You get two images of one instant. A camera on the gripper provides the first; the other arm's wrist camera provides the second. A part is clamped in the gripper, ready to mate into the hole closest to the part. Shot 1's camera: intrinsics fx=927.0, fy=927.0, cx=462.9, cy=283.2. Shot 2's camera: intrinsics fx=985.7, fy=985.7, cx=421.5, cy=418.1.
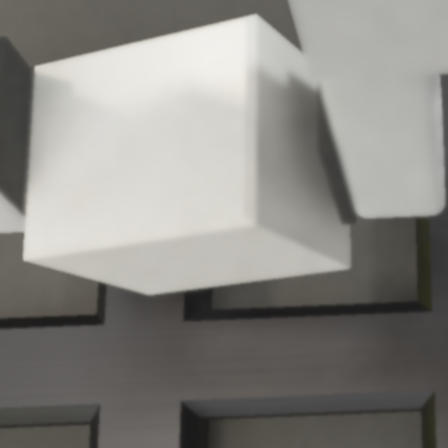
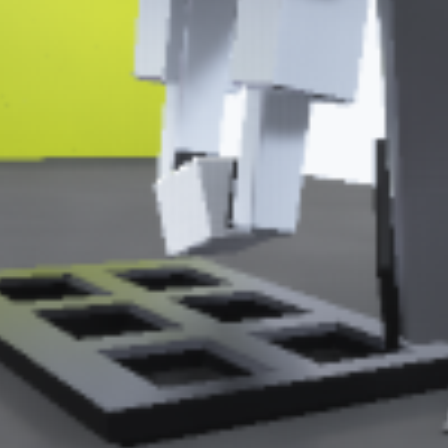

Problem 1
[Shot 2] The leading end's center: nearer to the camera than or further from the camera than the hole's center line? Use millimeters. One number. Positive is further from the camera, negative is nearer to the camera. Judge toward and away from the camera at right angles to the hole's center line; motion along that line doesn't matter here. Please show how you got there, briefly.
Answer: Shot 2: leading end at (225, 246), hole at (240, 305)
Shot 1: leading end at (249, 196), hole at (307, 218)
Let g be the gap along the axis, d the offset away from shot 2's camera, and s the offset to the right in shot 2
s ≈ -3.8 mm
In shot 2 it looks 15.7 mm out along the axis: 0.98 g + 0.21 d = 15.7
In shot 1 it looks 5.6 mm out along the axis: 0.35 g + 0.78 d + 0.52 s = 5.6
Solving: g = 15.4 mm, d = 2.8 mm
So: 2.8
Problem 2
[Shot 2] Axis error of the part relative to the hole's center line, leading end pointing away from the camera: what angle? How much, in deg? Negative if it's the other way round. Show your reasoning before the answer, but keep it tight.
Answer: If it were straight, the part would be seen about 81° from end-on
It's seen about 97° from end-on
Its back end leans 97 - 81 = 16° further from the camera, so its leading end points nearer to the camera
So: -16
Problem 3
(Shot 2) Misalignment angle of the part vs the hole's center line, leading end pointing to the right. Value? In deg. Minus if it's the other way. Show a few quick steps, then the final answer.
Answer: Leading end at (225, 246)
20 mm back along its center line: (211, 172)
If it were straight, that would be at (224, 170)
The difference has a component of 13.7 px to the left
At about 3.85 px/mm, that's 13.7 / 3.85 = 3.6 mm
Its back end leans asin(3.6 / 20) = 10° that way, so its leading end points to the right
So: 10
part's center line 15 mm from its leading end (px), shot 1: (171, 156)
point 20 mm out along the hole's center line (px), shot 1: (277, 165)
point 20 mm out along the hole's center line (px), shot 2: (239, 231)
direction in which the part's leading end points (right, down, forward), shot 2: [0.17, 0.98, 0.08]
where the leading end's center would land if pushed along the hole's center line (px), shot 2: (225, 303)
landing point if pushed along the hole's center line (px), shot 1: (276, 234)
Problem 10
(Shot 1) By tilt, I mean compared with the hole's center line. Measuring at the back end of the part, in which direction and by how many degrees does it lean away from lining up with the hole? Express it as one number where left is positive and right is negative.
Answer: +19°
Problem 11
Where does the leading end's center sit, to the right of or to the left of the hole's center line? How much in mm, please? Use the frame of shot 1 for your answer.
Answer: left, 4.2 mm
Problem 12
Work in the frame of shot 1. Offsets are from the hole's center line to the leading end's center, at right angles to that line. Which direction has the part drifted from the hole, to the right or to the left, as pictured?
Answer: It has drifted to the left.
